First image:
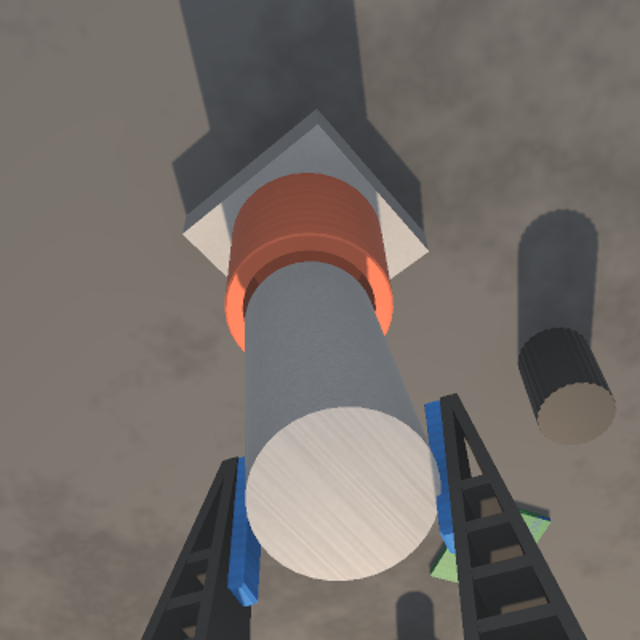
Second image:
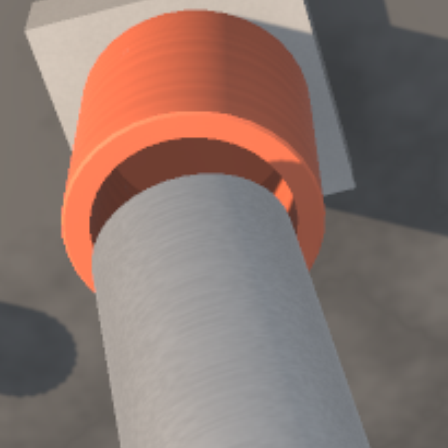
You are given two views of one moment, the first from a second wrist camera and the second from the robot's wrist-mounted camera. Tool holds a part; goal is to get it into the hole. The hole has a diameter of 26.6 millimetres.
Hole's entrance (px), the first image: [309, 309]
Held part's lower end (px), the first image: [309, 324]
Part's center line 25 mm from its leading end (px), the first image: [319, 371]
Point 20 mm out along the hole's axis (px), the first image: [311, 366]
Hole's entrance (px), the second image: [194, 226]
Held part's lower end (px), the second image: [193, 252]
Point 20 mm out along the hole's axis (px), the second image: [192, 327]
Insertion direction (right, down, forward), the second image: [-0.08, -0.44, 0.89]
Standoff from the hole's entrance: 5.5 mm
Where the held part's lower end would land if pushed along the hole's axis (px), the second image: [194, 226]
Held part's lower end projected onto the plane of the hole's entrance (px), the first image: [309, 309]
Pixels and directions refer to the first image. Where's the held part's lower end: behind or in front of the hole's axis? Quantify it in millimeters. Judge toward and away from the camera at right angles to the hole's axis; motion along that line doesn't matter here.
0.0 mm
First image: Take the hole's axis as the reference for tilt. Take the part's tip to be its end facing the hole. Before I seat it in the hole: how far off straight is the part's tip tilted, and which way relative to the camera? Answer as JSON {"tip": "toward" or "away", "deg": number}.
{"tip": "away", "deg": 13}
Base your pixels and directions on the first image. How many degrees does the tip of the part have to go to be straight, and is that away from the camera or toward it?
13°, toward the camera
